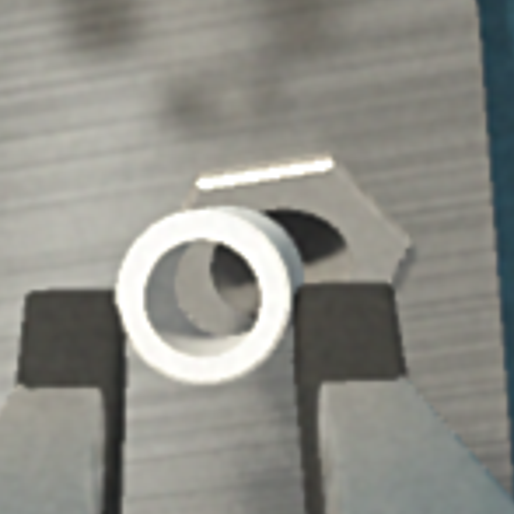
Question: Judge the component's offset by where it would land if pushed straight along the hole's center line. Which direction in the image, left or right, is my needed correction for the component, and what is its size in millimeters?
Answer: Right, 4 mm

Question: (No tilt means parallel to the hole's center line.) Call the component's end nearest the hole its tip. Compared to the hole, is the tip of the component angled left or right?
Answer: Right.

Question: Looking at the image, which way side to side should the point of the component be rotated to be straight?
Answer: Left

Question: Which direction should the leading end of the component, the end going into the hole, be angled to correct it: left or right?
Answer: left

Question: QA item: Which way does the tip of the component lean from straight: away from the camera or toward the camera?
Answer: The tip leans 34° away from the camera.

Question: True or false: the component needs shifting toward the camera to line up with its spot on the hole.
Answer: False

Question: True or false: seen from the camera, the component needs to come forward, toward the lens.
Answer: False
